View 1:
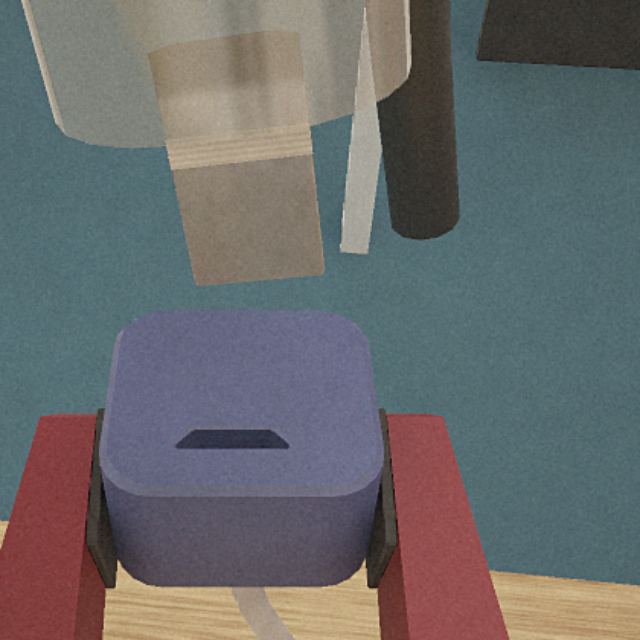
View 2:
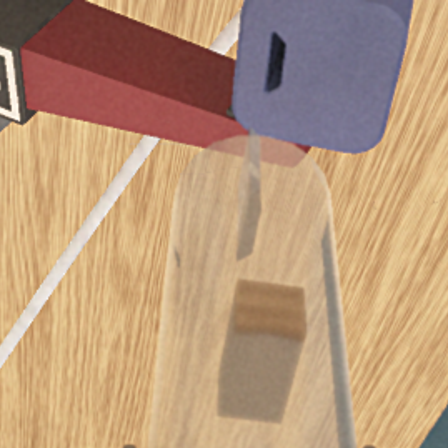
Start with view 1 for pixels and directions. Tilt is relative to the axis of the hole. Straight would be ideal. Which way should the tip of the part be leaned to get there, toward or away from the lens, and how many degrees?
Away from the lens, 10°

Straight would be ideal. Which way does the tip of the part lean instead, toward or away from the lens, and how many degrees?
Toward the lens, 10°

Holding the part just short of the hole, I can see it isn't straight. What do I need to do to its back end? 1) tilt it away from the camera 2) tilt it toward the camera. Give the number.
2

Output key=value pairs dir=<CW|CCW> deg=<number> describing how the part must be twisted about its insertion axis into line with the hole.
dir=CCW deg=3

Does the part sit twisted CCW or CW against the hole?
It sits twisted 3° CW.

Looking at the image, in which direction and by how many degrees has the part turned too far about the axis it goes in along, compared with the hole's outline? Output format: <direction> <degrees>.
clockwise 3

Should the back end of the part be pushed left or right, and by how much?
Right, 9°

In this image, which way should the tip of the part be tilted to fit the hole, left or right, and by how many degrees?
Left, 9 degrees

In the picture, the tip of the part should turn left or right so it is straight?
left

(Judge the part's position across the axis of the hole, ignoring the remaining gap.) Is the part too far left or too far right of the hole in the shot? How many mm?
Right, 2.4 mm

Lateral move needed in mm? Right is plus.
-2.4 mm

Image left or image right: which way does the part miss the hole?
Image right
